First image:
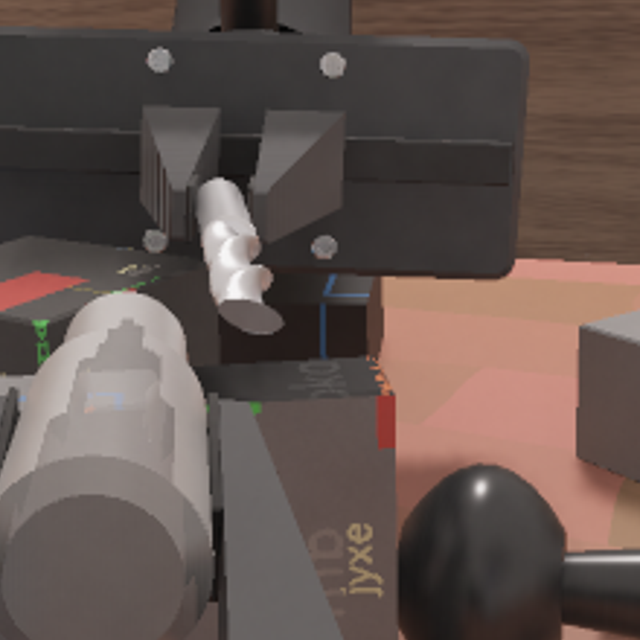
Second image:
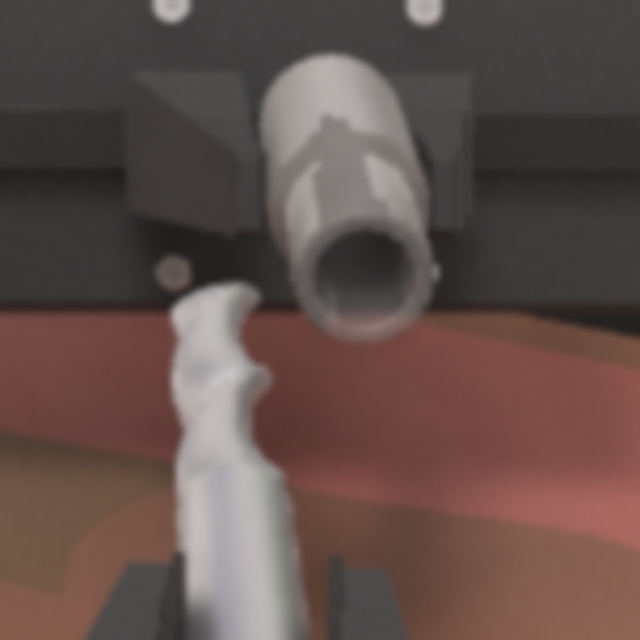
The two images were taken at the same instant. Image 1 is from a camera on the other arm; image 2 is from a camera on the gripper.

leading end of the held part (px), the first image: (250, 315)
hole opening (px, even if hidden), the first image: (125, 350)
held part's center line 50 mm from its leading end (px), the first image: (224, 222)
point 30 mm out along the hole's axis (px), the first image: (135, 279)
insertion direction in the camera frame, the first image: [-0.01, 0.25, -0.97]
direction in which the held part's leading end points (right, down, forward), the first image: [0.02, 0.25, -0.97]
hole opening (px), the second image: (364, 279)
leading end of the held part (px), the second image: (215, 306)
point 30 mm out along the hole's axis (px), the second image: (396, 422)
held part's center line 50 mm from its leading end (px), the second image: (244, 615)
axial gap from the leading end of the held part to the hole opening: 10 mm
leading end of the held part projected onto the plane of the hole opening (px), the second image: (215, 265)
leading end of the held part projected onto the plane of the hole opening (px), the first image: (255, 341)

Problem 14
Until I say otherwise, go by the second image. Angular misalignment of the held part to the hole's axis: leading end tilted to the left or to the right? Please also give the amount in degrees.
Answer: left, 1°

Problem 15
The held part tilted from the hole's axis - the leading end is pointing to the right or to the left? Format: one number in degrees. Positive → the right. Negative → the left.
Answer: -1

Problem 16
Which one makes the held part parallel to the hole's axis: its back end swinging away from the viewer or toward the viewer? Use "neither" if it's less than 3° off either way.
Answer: neither

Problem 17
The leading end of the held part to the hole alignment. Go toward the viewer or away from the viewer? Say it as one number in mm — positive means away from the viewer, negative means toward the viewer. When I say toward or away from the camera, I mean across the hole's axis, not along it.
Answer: +3

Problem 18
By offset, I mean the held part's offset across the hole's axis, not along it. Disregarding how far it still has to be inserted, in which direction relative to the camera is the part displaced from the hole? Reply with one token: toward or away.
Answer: toward
